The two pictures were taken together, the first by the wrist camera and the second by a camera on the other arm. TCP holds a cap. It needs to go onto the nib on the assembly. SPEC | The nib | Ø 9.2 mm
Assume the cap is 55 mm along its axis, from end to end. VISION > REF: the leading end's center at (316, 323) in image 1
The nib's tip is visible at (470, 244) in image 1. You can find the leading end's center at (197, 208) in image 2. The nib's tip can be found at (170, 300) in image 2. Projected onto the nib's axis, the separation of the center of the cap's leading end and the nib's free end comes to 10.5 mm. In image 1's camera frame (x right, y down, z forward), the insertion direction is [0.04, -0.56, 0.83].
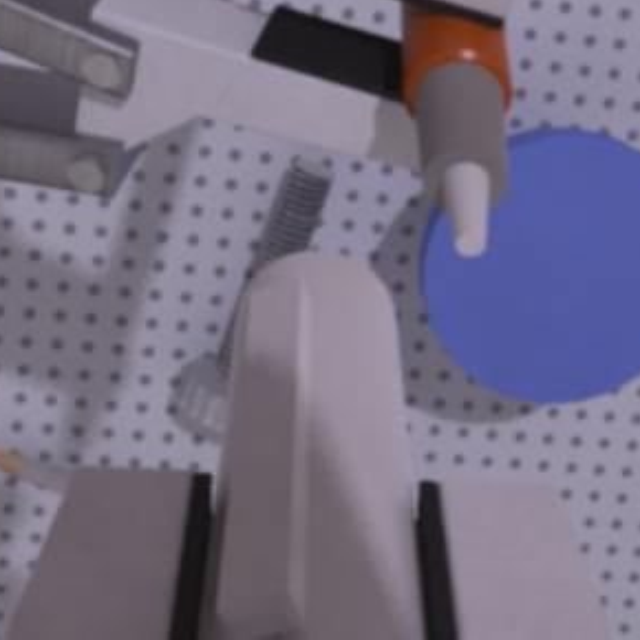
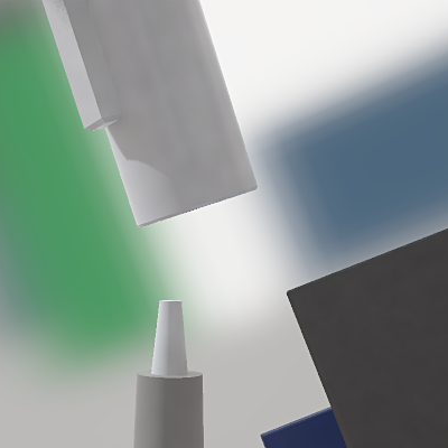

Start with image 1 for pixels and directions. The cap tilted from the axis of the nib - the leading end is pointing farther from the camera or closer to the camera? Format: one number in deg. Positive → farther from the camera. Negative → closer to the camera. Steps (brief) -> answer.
If it were straight, the cap would be seen about 44° from end-on
It's seen about 25° from end-on
Its rear end leans 44 - 25 = 19° closer to the camera, so its leading end points farther from the camera
Answer: 19
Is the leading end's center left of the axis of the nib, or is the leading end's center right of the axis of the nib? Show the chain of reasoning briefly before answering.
Leading end at (316, 323), nib at (470, 244)
Gap along the axis ≈ 10.5 mm
Pushed straight on, it lands at (319, 241)
Its miss has a component of 151.0 px left
Scale that way ≈ 11.04 px/mm
Offset = 151.0 / 11.04 = 13.7 mm
Answer: left
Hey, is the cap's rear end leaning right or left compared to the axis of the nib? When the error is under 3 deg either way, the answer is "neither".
neither
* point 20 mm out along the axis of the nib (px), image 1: (483, 409)
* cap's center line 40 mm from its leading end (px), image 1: (312, 597)
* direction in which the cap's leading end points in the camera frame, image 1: [0.02, -0.26, 0.97]
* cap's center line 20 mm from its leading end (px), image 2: (139, 27)
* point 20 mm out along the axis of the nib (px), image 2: (173, 138)
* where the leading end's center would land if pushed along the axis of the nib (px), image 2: (196, 306)
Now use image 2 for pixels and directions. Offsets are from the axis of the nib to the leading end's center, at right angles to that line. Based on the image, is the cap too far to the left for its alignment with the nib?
No
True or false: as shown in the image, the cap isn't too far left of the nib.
True
